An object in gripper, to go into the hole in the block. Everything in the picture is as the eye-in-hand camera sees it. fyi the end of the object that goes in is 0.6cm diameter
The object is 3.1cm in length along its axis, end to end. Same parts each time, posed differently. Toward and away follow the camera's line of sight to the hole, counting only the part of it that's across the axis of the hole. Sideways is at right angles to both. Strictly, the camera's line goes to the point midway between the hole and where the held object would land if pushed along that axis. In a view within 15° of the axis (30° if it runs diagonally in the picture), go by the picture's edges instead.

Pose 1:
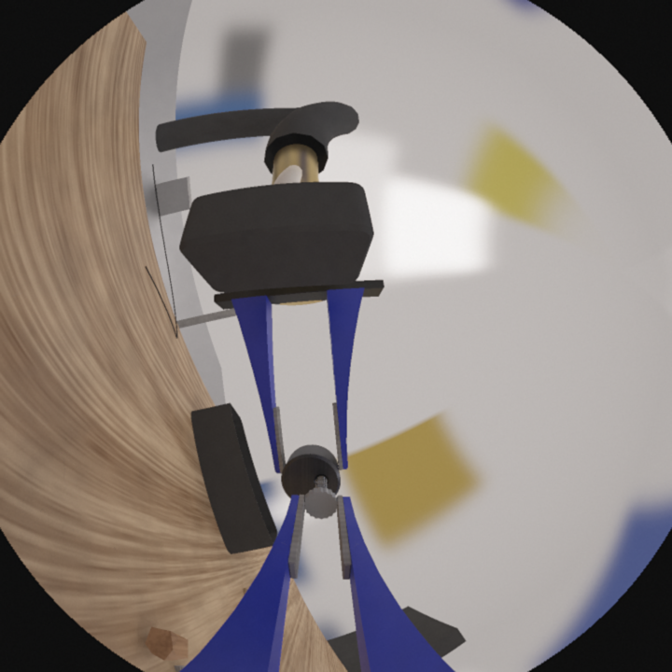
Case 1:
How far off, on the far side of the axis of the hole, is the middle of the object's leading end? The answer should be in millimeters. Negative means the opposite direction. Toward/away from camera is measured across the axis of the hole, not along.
0.0
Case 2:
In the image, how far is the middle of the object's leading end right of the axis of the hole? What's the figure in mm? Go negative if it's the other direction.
0.0
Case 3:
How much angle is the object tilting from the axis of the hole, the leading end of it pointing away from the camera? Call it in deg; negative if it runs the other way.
0
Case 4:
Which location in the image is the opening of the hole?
[321, 480]
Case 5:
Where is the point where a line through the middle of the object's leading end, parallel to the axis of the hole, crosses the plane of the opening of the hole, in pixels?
[321, 480]
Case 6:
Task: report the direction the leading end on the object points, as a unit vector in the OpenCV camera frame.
[-0.05, 0.22, 0.97]

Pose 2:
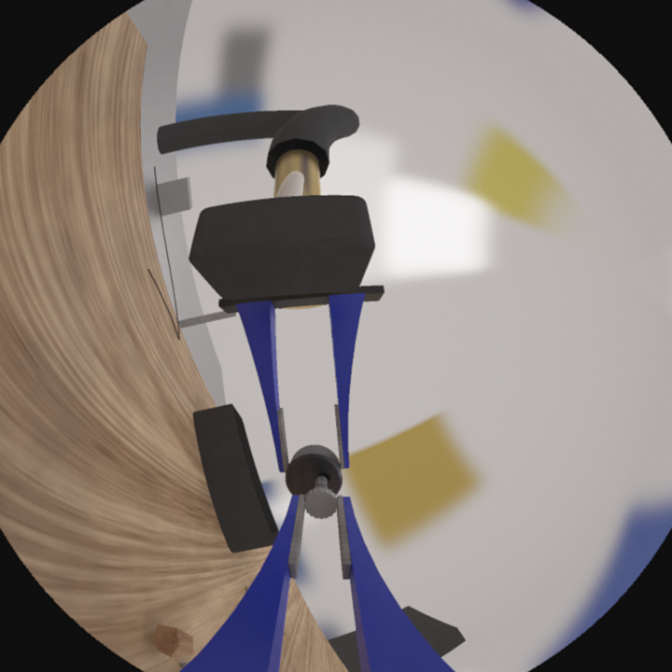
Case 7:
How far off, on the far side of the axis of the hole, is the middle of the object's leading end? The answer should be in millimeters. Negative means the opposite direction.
-1.2
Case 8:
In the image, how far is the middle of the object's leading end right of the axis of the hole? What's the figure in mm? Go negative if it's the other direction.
-1.4
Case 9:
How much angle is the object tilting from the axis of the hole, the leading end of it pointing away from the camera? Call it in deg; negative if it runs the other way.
0
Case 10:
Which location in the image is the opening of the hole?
[324, 479]
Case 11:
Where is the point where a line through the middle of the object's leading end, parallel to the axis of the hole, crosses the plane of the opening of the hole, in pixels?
[321, 477]
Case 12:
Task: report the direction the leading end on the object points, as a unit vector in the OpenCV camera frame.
[-0.05, 0.22, 0.97]

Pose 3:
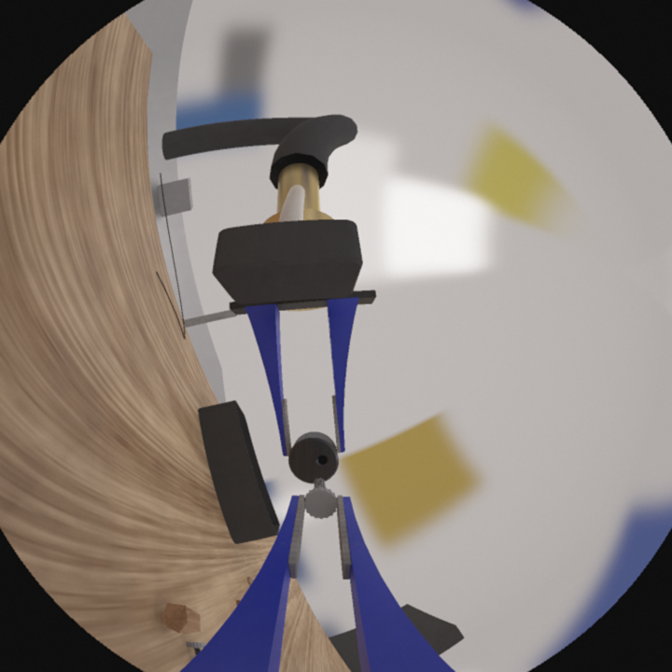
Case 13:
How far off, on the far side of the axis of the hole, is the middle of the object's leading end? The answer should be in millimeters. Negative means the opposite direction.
5.3
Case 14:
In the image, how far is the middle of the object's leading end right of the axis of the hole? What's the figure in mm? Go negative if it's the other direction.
-1.3
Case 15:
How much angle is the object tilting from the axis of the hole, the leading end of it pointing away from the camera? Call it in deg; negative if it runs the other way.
3
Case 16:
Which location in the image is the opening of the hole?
[322, 460]
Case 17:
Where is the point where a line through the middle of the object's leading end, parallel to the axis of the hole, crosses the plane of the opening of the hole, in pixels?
[320, 468]
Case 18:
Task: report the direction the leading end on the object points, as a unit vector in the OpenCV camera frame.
[-0.09, 0.27, 0.96]

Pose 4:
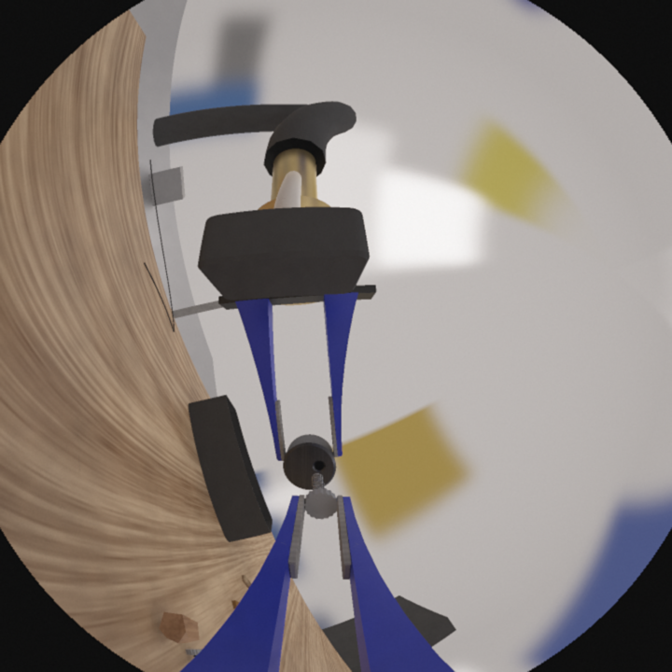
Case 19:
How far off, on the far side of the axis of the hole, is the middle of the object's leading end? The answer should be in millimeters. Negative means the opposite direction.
-0.1
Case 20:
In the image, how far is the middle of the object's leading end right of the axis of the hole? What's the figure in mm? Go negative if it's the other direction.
-1.3
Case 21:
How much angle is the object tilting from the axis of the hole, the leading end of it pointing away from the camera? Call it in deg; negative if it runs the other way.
-2
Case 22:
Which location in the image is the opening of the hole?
[319, 466]
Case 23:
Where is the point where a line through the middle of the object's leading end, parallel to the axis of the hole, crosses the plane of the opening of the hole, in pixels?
[316, 466]
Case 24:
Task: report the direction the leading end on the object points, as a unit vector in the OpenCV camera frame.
[-0.13, 0.14, 0.98]

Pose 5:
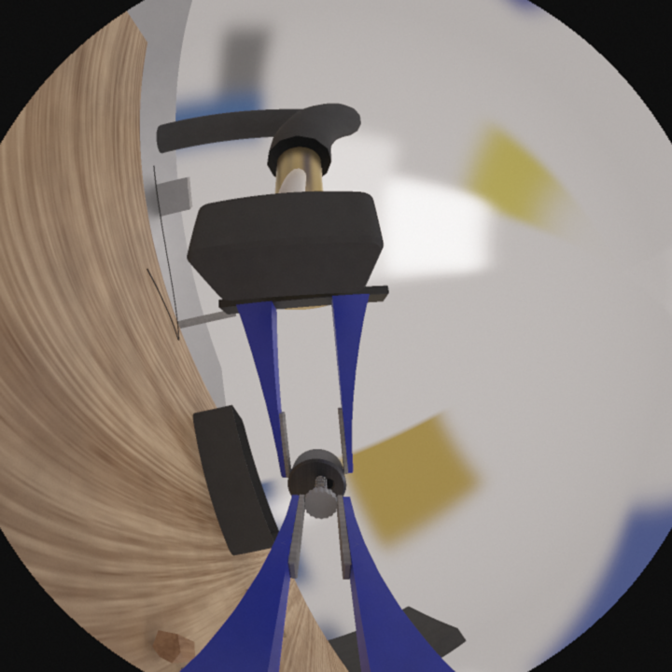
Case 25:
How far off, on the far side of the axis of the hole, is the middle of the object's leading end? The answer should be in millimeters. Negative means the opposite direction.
-3.3
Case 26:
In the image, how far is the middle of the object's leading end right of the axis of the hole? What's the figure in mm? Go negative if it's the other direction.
-3.5
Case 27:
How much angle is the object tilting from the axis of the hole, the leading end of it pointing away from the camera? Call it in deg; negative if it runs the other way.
0
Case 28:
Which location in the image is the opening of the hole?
[327, 484]
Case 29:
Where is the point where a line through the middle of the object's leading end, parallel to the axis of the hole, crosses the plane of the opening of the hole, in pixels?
[321, 479]
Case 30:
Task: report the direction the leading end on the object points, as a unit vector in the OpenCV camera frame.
[-0.05, 0.22, 0.97]

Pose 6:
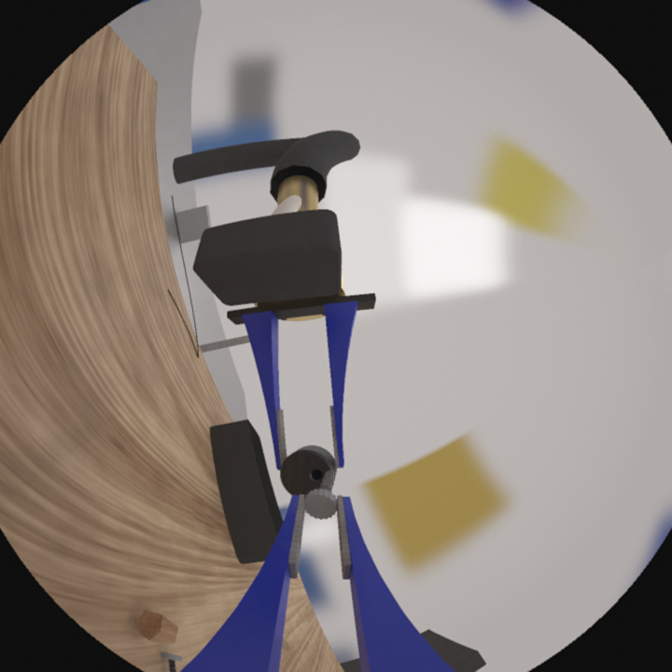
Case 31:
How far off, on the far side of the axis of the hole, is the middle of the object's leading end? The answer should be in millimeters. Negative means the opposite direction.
-6.3
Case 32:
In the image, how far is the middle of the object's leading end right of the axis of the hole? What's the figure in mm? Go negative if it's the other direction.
7.0
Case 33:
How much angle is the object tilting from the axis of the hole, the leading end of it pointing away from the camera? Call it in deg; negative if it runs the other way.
-15
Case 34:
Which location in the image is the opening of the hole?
[316, 475]
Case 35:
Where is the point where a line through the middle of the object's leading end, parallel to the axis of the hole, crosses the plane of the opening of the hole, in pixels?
[331, 470]
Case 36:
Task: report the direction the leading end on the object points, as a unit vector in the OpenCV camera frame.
[0.12, 0.07, 0.99]

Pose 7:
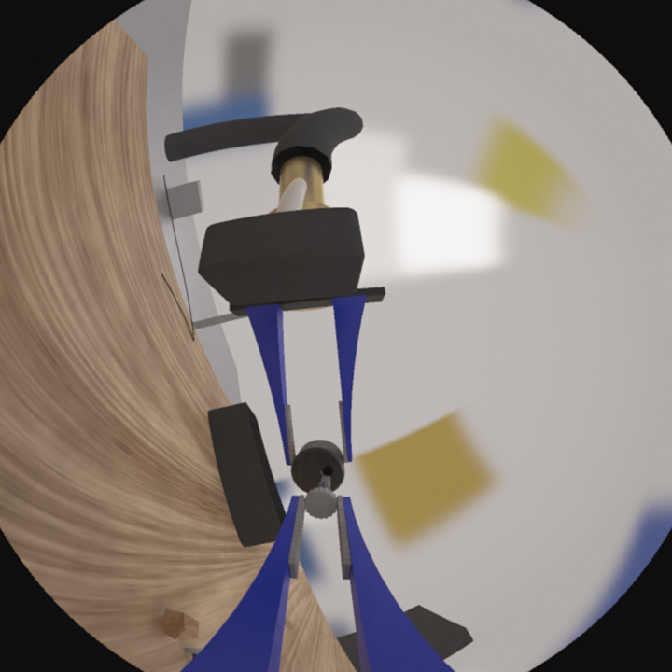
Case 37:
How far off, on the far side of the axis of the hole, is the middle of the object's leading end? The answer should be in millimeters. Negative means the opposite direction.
0.0
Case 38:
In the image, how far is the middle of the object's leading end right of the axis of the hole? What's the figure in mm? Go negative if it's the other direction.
0.1
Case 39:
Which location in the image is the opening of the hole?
[327, 471]
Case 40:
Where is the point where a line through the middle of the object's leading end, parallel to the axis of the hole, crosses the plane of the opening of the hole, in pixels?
[327, 471]
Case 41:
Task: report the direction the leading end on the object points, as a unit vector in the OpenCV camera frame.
[0.04, 0.22, 0.98]

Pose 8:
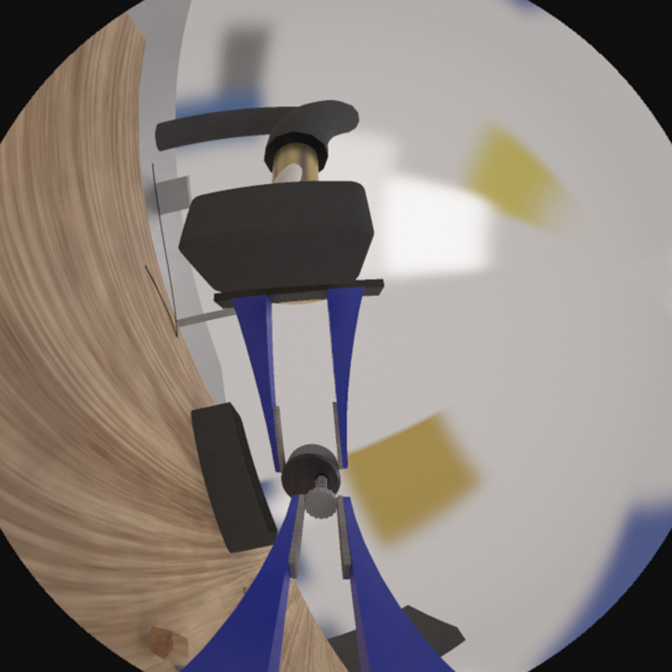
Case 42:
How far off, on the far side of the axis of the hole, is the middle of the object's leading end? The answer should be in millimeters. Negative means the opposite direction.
0.0
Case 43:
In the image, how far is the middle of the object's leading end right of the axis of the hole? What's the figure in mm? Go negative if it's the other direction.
0.0
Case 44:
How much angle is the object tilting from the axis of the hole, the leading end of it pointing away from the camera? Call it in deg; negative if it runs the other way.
0
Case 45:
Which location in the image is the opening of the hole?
[321, 480]
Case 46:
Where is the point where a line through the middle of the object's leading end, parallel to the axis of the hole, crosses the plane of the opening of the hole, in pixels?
[321, 480]
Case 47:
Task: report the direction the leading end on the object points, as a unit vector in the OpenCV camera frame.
[-0.05, 0.21, 0.98]
